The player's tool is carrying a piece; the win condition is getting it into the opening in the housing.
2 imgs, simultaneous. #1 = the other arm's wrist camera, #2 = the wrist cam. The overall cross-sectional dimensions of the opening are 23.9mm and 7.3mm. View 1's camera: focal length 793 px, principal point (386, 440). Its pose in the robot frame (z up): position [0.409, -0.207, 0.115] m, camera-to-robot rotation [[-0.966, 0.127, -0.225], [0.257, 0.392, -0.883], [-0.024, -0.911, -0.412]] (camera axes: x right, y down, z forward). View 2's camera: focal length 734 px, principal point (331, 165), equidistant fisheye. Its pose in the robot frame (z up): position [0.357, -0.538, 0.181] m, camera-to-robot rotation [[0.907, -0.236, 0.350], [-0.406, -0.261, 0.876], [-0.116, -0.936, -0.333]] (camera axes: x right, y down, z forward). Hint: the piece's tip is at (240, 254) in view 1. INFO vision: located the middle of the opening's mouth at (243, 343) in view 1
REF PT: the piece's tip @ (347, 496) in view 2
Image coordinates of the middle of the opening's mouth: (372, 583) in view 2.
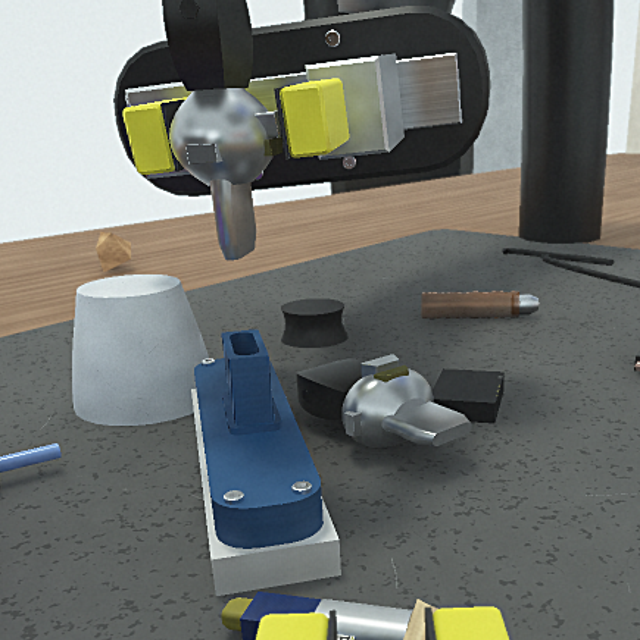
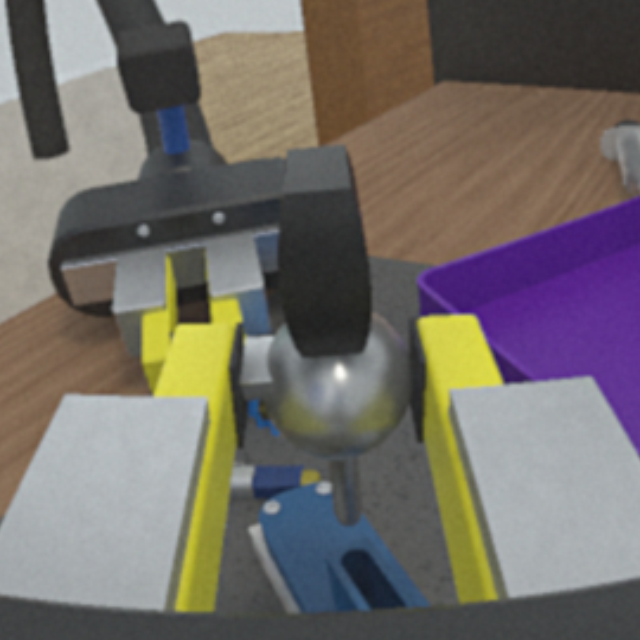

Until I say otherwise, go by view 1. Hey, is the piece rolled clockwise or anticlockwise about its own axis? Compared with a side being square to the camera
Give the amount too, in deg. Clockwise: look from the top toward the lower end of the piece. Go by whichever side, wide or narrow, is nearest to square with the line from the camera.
18.6° clockwise
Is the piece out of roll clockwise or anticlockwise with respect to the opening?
Clockwise
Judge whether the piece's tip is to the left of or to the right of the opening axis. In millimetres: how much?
1.6 mm right
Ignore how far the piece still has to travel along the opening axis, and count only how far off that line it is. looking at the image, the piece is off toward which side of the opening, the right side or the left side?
the right side
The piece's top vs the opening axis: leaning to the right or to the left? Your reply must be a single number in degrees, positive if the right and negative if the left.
-1.8
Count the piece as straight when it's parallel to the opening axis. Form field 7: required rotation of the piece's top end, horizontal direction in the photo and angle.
Right, 1.8°
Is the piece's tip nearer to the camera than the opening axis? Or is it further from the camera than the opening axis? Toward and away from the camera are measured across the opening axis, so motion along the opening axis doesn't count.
Nearer
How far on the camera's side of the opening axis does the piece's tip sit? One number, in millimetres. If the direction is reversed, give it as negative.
3.4
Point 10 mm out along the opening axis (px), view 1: (240, 310)
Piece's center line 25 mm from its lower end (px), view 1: (228, 160)
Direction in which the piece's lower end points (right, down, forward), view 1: [0.06, 0.92, 0.40]
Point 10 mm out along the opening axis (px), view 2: (368, 556)
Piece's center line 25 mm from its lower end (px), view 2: (338, 402)
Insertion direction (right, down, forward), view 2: [0.12, 0.94, 0.33]
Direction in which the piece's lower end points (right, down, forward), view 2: [0.08, 0.94, 0.34]
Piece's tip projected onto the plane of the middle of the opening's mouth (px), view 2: (360, 575)
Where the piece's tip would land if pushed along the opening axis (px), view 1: (249, 346)
